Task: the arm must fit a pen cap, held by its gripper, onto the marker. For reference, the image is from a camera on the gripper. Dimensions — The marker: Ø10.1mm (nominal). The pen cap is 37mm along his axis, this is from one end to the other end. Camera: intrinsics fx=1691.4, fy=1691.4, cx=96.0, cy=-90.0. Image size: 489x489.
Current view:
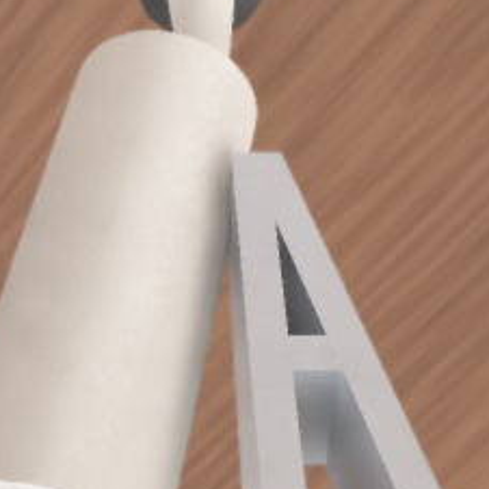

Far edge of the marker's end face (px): [205, 100]
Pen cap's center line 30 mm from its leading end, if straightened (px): [174, 477]
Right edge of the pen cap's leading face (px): [257, 108]
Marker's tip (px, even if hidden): [205, 85]
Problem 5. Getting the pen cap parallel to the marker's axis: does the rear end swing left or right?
Right
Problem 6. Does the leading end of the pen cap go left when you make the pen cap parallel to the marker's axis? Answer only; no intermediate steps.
Yes
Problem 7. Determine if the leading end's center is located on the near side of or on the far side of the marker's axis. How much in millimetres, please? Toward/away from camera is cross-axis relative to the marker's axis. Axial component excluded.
Near side, 0.2 mm
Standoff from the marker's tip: 1.6 mm
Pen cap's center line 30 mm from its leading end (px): [66, 455]
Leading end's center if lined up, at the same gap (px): [205, 100]
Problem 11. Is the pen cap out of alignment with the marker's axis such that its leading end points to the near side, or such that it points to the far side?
Far side
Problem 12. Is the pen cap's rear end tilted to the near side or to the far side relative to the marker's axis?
Near side
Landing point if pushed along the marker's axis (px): [165, 84]
